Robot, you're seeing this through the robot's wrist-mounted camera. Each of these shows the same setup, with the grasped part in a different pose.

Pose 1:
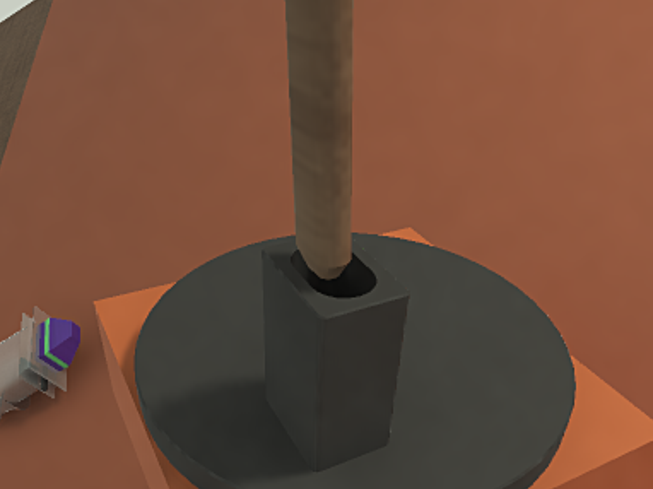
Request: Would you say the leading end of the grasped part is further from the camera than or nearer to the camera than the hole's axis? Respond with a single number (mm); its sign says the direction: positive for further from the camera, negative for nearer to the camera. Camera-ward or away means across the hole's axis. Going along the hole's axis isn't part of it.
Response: -1.1
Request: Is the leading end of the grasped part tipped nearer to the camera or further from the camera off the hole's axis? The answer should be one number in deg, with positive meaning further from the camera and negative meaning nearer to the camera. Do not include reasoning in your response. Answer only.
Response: -3
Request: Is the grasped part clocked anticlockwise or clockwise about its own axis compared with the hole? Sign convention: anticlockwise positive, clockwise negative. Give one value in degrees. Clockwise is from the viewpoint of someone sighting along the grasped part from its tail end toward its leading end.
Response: -1
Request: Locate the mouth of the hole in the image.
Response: (332, 269)
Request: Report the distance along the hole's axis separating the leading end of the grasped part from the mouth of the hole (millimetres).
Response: 0.7 mm

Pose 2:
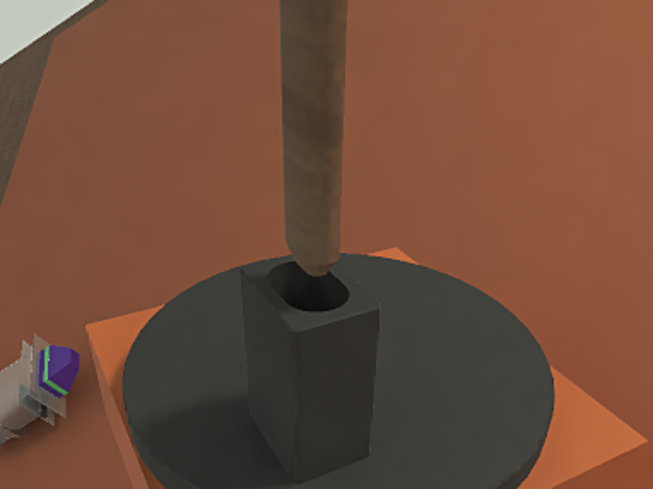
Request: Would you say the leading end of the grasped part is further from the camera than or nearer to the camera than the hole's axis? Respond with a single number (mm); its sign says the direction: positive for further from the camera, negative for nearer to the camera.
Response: -1.8
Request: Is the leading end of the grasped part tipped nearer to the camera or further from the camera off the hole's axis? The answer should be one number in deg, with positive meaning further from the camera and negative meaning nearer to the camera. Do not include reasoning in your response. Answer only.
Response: 0
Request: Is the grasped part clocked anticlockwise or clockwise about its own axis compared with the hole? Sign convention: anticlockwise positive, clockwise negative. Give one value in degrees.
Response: -1
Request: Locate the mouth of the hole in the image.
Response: (307, 284)
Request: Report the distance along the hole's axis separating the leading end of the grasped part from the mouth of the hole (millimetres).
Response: 5.6 mm

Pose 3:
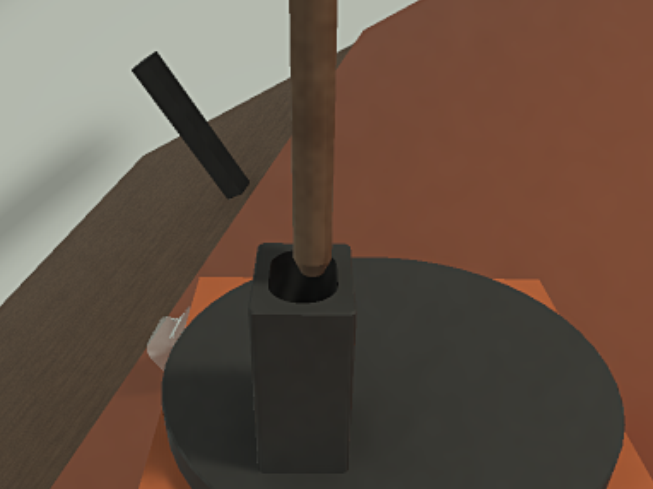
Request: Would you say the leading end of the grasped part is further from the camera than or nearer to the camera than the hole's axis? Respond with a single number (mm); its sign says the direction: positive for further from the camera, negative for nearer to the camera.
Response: +1.2
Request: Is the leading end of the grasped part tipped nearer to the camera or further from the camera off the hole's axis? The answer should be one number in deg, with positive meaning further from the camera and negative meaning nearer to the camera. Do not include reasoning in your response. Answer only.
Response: 0
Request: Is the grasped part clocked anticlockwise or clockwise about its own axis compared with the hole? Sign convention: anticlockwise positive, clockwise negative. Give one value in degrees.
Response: 0
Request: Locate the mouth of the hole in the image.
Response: (303, 274)
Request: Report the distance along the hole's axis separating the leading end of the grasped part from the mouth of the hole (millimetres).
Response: 1.4 mm

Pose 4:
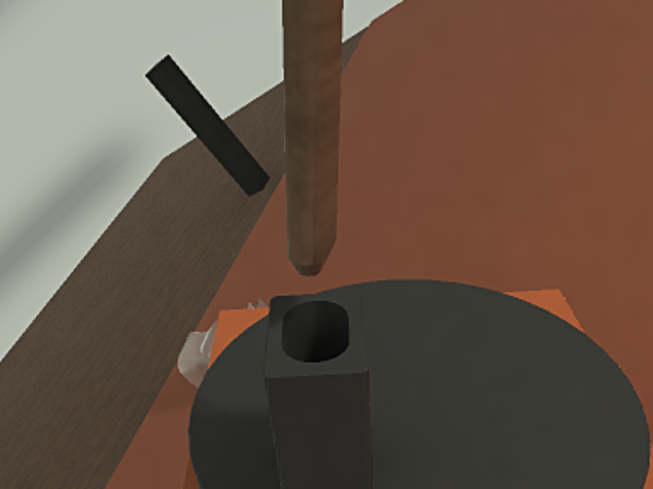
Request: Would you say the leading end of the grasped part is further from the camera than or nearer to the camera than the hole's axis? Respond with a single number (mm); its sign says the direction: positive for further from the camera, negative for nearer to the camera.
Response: +5.8
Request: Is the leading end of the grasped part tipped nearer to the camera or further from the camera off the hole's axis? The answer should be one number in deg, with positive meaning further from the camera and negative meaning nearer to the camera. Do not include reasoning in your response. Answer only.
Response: -1
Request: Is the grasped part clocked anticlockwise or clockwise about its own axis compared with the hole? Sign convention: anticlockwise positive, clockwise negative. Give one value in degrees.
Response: -17
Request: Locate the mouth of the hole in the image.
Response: (315, 329)
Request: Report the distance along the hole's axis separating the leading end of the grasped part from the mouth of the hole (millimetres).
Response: 11.3 mm

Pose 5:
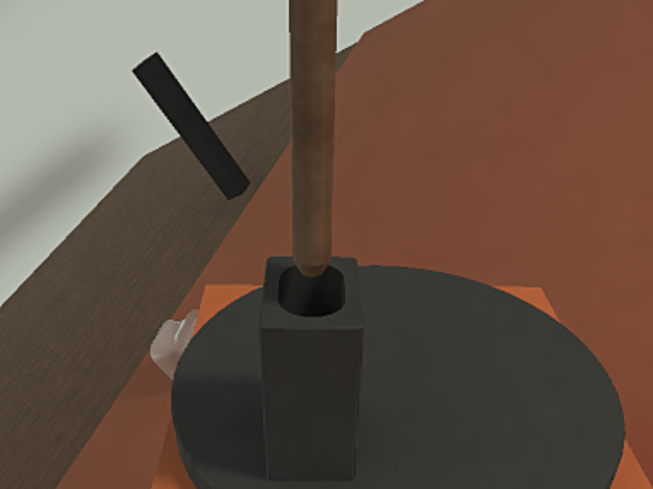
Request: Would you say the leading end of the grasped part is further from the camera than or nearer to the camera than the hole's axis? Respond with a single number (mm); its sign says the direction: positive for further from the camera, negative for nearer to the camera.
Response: 0.0
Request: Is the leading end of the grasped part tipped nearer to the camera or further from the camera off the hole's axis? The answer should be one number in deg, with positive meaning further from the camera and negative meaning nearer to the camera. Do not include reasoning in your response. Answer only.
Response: 0
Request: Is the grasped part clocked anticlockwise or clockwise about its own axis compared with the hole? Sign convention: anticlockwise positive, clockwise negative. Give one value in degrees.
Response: 0
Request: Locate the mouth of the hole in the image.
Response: (311, 288)
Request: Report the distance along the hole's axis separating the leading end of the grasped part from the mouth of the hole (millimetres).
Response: 5.2 mm

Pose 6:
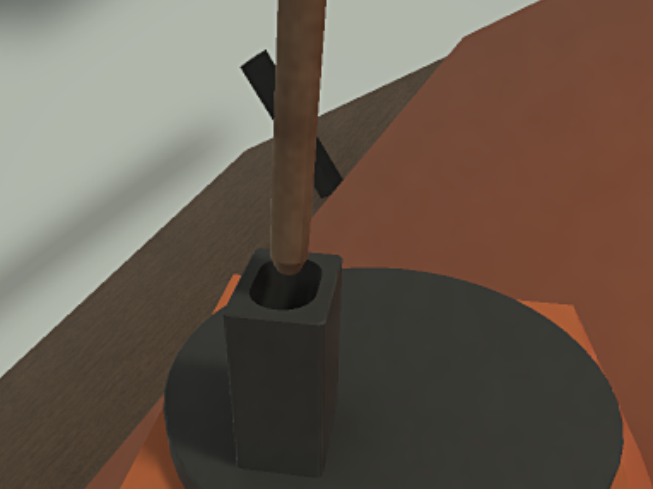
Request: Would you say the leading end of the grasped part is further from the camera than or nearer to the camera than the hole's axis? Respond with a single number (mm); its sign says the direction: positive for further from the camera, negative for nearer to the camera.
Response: -1.3
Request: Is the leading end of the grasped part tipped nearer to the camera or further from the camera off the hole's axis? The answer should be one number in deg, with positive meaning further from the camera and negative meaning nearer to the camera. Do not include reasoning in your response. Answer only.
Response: +1
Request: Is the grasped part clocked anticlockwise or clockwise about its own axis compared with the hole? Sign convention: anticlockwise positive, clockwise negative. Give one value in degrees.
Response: +9
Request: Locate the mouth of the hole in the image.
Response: (286, 281)
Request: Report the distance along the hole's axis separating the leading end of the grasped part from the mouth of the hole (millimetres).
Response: 4.9 mm
